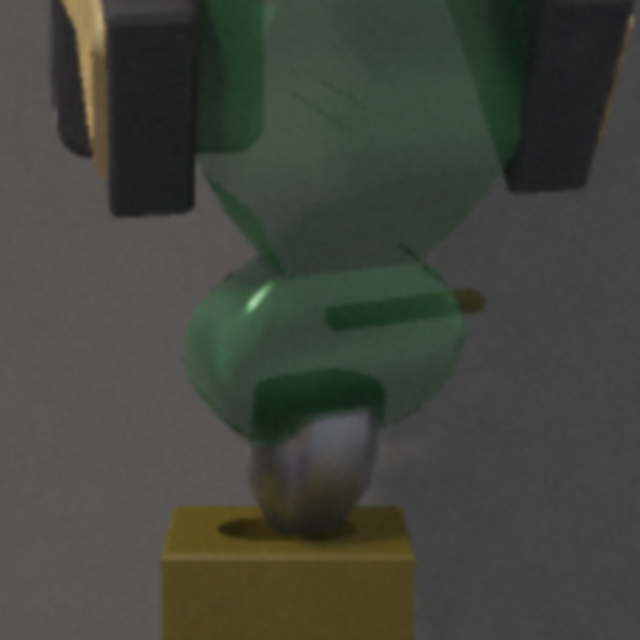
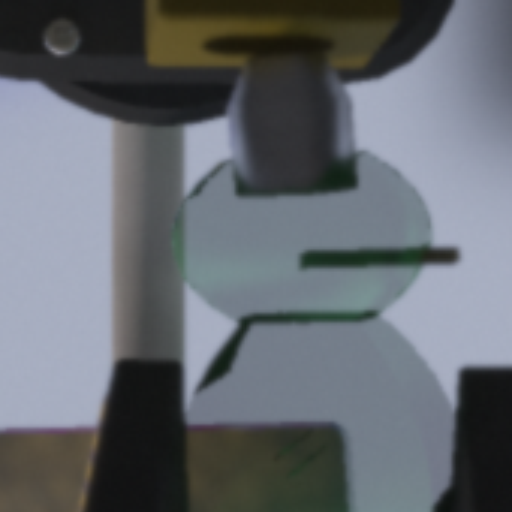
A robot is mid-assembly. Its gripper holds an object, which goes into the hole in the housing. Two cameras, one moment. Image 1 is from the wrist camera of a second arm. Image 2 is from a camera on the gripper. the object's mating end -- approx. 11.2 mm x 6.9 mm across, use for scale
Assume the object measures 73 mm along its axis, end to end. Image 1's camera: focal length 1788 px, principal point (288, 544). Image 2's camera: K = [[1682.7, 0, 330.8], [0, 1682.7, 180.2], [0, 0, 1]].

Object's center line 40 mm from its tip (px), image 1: (364, 43)
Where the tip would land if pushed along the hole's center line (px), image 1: (305, 528)
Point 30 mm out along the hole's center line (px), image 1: (288, 163)
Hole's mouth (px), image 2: (268, 45)
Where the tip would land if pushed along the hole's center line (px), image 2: (284, 46)
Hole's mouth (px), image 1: (288, 528)
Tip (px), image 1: (305, 520)
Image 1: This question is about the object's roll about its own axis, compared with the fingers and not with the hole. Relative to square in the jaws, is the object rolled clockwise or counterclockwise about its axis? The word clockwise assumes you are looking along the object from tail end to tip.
Counterclockwise
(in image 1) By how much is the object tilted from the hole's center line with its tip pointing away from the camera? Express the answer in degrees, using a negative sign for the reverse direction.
15.6
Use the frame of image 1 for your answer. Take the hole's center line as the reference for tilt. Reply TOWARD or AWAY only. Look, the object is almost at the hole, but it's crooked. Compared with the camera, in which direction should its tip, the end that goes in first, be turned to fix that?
TOWARD
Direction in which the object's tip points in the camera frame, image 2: [-0.08, -0.99, -0.11]
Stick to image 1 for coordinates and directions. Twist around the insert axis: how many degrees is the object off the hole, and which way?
29.8°, counterclockwise
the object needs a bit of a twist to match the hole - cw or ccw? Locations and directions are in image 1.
cw
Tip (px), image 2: (284, 54)
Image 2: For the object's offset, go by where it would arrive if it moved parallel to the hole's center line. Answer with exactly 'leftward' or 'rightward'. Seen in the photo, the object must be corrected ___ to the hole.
leftward
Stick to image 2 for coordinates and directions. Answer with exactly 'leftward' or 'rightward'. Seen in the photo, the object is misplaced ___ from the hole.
rightward
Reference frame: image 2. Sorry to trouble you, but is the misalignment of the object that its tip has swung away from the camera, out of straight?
No
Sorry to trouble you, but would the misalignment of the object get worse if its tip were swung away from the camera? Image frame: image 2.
No
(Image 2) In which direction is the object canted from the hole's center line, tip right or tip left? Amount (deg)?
Left, 3.7 degrees
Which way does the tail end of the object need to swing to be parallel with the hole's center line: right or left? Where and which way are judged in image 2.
Left
